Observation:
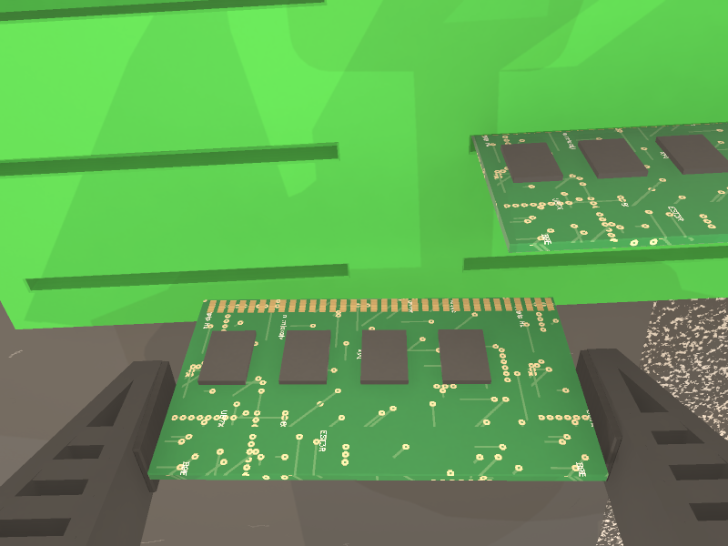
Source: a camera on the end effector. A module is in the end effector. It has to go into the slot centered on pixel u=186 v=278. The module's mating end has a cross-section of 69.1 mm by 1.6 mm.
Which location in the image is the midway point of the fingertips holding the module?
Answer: (374, 376)
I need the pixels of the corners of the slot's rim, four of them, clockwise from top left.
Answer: (24, 280), (347, 264), (348, 276), (30, 291)
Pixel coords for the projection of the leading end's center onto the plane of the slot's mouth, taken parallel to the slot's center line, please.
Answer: (375, 261)
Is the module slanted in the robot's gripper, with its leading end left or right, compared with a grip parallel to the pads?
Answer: right
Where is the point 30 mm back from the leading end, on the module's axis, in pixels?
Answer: (375, 424)
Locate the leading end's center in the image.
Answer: (376, 300)
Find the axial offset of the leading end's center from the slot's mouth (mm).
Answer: 13.0 mm
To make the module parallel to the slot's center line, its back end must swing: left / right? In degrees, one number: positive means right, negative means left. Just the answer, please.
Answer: 1.4
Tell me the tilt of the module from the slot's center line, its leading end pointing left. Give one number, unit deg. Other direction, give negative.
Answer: -1.4
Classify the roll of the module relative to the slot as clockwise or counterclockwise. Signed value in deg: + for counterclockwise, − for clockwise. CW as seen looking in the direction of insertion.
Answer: -1.3
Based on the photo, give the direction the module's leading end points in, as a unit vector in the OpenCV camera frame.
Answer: [0.02, -0.63, 0.77]
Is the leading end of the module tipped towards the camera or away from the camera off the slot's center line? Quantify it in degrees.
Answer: towards, 1.9 degrees
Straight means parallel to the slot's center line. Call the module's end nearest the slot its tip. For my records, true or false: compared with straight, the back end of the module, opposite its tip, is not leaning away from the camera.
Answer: False
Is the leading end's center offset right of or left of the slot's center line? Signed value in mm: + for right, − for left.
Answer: 39.6
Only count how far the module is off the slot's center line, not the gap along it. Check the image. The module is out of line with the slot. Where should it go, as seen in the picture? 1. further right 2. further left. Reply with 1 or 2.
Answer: 2
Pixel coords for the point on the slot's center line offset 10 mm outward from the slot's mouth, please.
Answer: (176, 308)
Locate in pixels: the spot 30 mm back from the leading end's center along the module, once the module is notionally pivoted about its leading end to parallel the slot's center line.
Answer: (381, 421)
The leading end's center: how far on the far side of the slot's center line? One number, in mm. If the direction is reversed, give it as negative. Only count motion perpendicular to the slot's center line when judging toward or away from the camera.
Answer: -12.6
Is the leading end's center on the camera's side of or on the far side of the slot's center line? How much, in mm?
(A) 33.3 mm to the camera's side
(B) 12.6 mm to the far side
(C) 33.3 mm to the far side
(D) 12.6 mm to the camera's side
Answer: D
